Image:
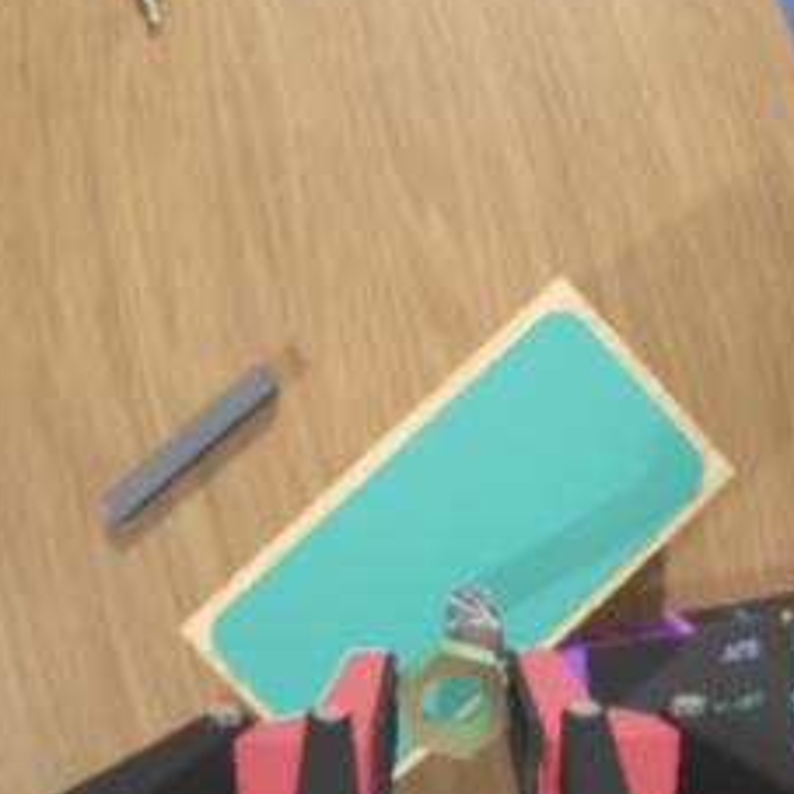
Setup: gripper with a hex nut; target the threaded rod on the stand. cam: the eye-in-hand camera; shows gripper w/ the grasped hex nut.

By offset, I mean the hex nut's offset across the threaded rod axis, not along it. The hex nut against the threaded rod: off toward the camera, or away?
away
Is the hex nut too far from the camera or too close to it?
Too far from the camera, by 5.3 mm.
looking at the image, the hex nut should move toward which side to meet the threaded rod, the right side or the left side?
the right side
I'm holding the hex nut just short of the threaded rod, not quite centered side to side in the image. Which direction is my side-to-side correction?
Rightward.
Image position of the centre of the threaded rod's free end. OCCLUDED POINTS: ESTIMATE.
[477, 648]
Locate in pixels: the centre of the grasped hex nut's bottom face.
[449, 689]
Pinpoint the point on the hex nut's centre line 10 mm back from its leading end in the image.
[454, 706]
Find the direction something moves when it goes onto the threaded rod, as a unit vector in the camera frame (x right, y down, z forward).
[0.01, 0.01, 1.00]
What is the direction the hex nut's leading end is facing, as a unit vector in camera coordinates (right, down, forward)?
[-0.07, 0.02, 1.00]
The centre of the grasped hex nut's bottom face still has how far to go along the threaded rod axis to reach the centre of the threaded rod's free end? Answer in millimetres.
Unclear from this far: roughly 0 to 16 mm. A closer look would help.
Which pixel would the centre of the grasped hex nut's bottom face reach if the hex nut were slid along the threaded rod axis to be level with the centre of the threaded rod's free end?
[449, 677]
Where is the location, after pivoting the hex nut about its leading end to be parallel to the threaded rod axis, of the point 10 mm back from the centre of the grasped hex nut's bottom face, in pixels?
[450, 706]
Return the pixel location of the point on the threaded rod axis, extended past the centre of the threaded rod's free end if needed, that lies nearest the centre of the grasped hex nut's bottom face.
[480, 660]
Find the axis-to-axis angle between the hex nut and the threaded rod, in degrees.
4°
